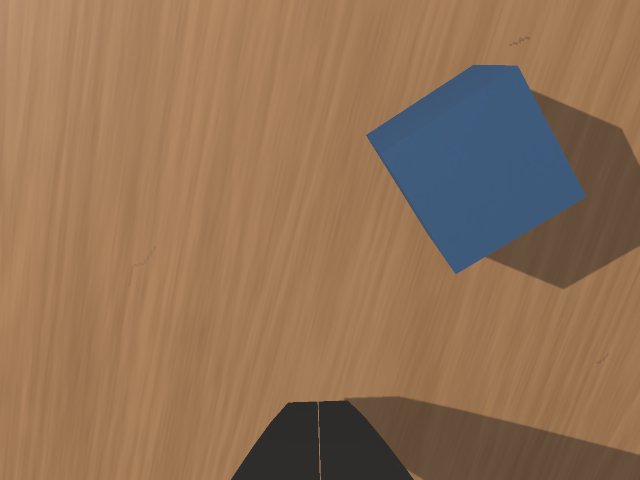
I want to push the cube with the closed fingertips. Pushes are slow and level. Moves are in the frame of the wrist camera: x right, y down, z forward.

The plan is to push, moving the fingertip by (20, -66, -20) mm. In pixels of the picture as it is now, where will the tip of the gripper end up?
(417, 123)

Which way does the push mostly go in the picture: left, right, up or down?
up

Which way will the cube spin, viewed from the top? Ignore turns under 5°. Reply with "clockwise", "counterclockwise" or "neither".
clockwise

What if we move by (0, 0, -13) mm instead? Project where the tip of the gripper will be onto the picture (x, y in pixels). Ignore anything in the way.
(318, 432)
